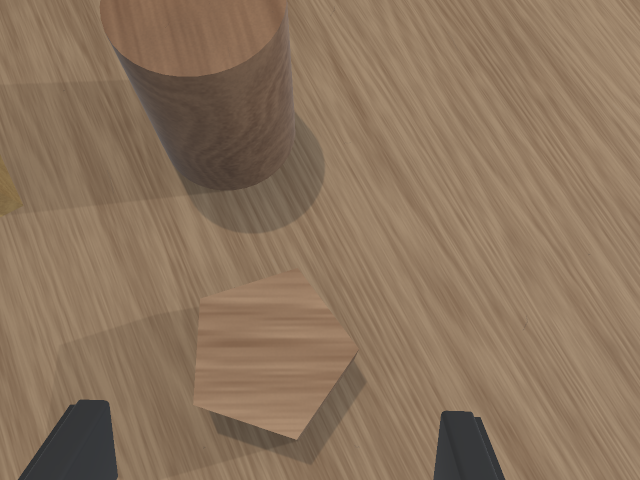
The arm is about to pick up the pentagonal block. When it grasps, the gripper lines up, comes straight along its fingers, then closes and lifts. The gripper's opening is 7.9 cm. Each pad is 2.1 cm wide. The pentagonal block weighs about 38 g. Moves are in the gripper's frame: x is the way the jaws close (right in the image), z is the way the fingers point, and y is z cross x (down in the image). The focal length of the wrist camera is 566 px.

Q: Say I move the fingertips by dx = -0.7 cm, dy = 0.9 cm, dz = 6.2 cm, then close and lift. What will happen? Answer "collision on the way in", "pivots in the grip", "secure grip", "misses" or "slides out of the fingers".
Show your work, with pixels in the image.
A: Open fingertips: [158, 340] and [381, 347]
Their height above the table: 2.2 cm
Way in: clear.
The fingers overlap it by 1.7 cm from their tips.
Width at the pads: 5.5 cm
Once gripped, the pads press on it head-on.
Weight: about 38 g
Center of mass: [272, 355]
The pads can hold that.
Answer: secure grip
